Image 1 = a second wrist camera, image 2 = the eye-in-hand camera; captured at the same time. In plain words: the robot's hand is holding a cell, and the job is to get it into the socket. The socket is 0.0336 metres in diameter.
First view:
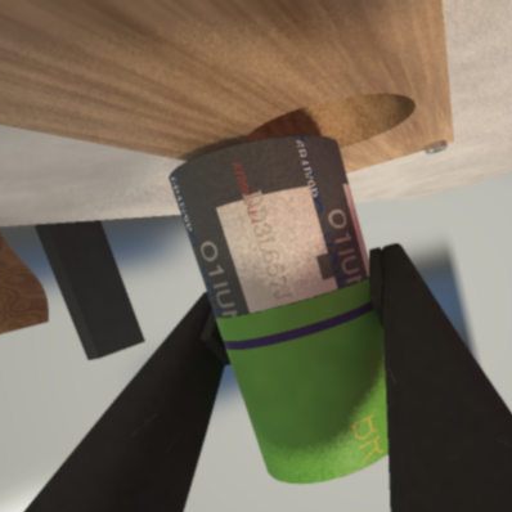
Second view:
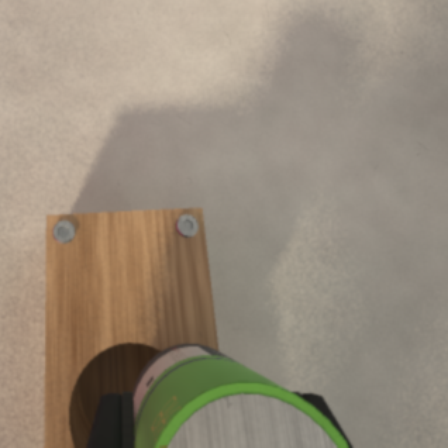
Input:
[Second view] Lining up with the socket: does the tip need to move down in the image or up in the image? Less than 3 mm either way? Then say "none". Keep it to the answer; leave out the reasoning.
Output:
none
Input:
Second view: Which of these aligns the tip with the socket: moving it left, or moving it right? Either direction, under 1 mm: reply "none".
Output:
Left
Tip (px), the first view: (257, 162)
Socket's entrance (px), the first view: (330, 130)
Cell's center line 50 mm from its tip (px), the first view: (326, 393)
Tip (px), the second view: (193, 413)
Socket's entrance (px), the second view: (132, 413)
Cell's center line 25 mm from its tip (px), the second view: (210, 441)
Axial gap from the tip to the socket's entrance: 2 mm
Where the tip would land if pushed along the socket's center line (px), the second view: (192, 411)
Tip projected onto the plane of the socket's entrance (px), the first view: (254, 154)
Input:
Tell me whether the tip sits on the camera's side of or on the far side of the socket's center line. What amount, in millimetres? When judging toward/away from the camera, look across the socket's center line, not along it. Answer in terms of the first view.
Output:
Far side, 5 mm
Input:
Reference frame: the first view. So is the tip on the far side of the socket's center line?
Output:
Yes
